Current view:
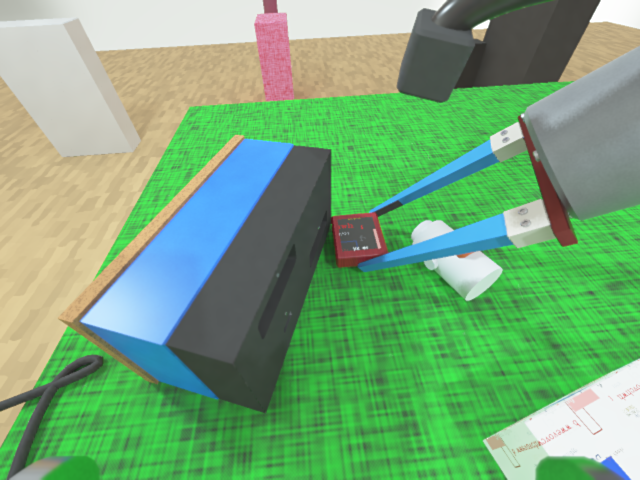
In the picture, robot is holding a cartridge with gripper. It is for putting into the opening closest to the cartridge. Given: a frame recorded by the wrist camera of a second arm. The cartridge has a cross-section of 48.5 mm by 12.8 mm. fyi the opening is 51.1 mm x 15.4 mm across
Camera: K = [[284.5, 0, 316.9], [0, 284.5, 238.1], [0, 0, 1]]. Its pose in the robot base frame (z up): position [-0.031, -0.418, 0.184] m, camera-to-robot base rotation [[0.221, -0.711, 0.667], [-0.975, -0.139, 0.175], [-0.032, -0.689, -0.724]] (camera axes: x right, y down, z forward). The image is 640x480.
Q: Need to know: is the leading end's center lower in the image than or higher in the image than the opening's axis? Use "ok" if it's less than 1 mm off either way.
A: ok
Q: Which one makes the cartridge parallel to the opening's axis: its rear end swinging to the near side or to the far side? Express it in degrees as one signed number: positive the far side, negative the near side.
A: -11
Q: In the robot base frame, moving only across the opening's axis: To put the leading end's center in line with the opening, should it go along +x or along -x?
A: -x
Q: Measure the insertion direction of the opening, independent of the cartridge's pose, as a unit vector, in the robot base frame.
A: [0.04, 1.00, 0.00]
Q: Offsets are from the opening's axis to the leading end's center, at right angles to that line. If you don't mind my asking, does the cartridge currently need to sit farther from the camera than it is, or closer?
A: closer
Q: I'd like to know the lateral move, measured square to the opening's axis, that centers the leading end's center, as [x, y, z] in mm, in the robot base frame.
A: [-11.5, 0.5, 13.2]
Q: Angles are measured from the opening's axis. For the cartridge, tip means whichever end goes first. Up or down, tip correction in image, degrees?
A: Up 15°
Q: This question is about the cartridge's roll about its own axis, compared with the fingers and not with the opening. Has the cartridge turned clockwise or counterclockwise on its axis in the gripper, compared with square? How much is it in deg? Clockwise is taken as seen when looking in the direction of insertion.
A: Clockwise, 5°
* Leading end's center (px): (333, 240)
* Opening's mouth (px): (318, 237)
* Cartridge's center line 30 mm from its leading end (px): (370, 237)
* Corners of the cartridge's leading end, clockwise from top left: (330, 217), (336, 258), (336, 266), (331, 225)
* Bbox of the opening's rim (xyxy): [309, 208, 326, 269]
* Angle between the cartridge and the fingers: 47°
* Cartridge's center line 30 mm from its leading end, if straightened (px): (370, 246)
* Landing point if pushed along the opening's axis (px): (322, 238)
